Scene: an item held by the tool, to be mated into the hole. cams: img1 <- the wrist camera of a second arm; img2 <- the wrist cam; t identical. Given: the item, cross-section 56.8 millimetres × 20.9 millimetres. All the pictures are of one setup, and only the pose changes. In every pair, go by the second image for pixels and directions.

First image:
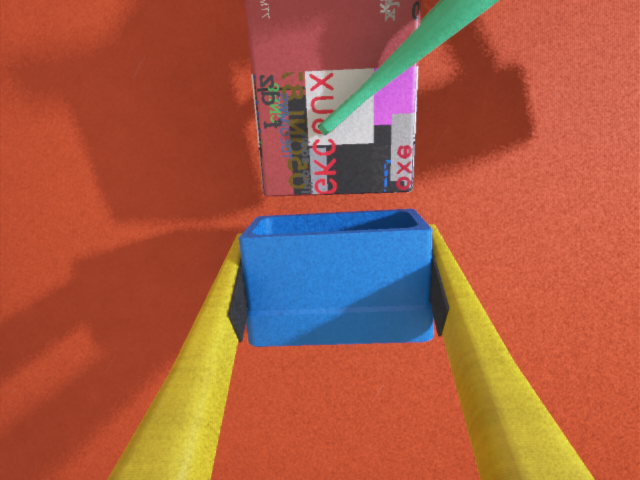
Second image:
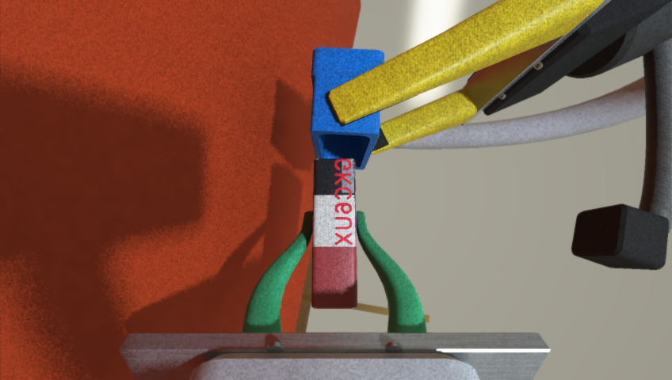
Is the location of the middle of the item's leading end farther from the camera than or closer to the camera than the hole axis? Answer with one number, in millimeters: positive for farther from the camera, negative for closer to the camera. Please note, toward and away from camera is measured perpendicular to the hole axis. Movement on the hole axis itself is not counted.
-1.7

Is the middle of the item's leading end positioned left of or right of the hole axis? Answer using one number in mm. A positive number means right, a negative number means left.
-4.3

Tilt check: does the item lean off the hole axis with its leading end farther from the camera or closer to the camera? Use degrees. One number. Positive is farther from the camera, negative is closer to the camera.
1

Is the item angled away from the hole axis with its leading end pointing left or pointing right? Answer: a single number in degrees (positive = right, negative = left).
-3

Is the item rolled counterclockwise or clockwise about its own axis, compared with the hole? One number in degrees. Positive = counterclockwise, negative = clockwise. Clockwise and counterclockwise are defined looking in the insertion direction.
0
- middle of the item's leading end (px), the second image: (334, 173)
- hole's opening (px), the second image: (342, 154)
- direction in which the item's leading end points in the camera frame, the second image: [0.00, -0.98, 0.20]

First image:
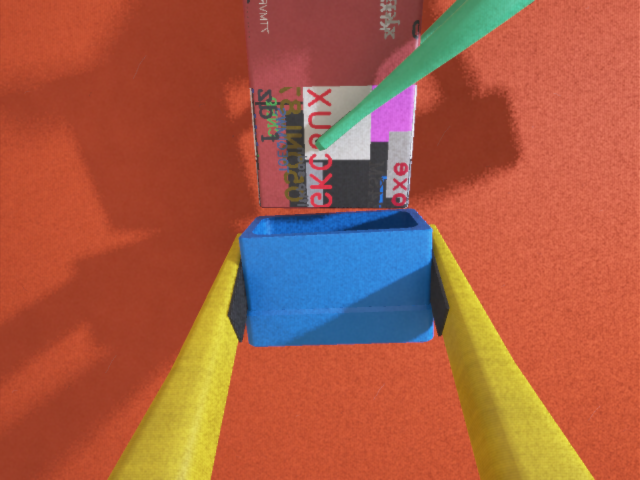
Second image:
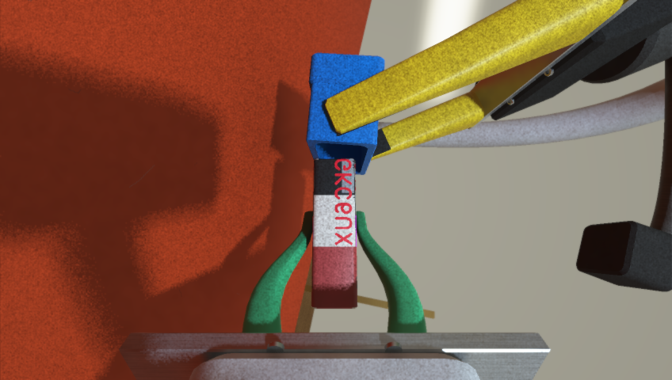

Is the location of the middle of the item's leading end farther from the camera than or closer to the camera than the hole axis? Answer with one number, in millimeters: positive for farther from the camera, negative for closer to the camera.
0.1

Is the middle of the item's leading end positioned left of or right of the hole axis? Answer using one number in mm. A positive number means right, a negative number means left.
-3.5

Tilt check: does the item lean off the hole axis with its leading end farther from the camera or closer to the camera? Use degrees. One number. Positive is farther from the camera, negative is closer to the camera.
3

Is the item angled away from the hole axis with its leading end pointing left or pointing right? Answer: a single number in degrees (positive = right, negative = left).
-5

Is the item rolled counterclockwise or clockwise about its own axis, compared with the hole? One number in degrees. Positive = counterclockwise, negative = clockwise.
-1
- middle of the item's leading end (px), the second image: (334, 173)
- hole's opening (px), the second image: (341, 160)
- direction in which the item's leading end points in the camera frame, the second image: [0.00, -0.98, 0.20]

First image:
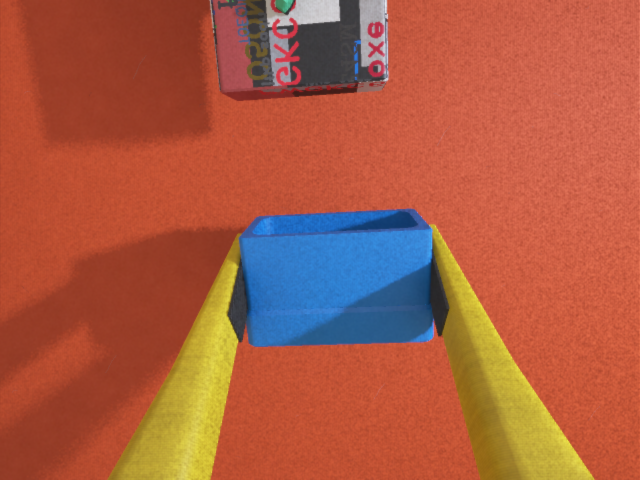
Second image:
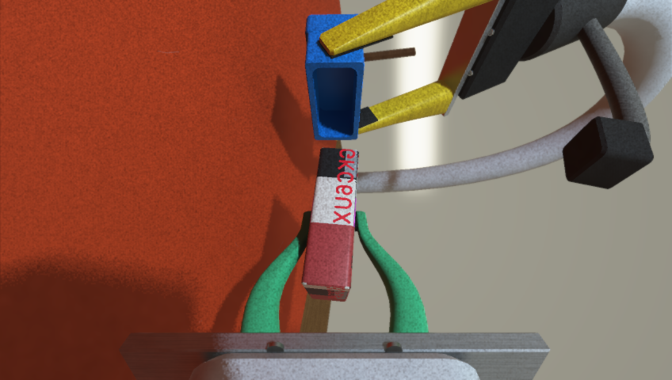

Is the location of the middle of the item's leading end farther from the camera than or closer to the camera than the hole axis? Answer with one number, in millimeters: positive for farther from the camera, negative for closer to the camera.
7.8

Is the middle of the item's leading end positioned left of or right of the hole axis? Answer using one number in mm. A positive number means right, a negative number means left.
2.3

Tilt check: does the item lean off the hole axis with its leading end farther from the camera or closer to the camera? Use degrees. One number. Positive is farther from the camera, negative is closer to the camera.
0

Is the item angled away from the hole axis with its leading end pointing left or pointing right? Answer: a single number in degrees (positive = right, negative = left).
5

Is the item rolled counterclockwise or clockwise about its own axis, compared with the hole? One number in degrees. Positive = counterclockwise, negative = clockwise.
-1
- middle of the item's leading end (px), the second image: (338, 175)
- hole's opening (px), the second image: (335, 107)
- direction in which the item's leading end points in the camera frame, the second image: [0.09, -0.88, 0.46]

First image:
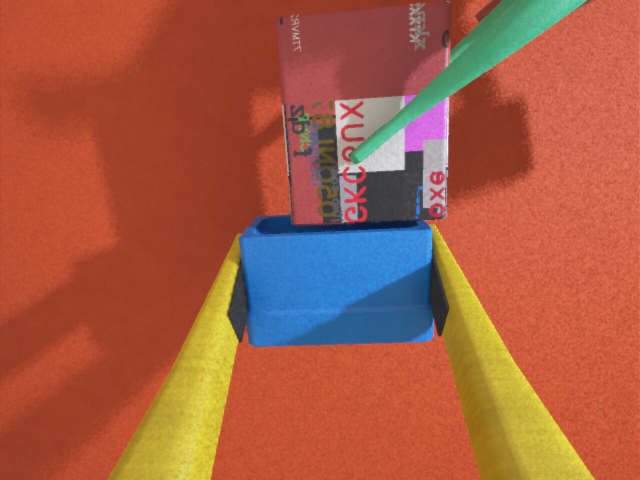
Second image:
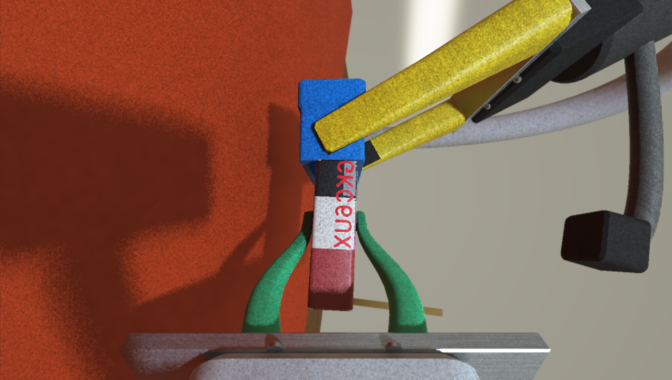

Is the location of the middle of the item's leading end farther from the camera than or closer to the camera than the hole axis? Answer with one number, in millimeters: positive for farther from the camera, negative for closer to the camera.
-12.8

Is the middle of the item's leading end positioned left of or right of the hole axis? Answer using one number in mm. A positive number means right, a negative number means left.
1.7

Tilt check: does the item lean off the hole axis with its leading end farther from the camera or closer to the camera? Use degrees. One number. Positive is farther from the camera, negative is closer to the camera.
0

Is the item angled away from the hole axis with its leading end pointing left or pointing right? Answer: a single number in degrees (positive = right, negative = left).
3

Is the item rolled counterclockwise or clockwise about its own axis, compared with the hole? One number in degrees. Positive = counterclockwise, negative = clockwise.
-2
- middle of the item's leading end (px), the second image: (336, 173)
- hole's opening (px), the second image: (334, 175)
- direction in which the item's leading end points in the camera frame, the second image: [0.05, -0.99, 0.16]
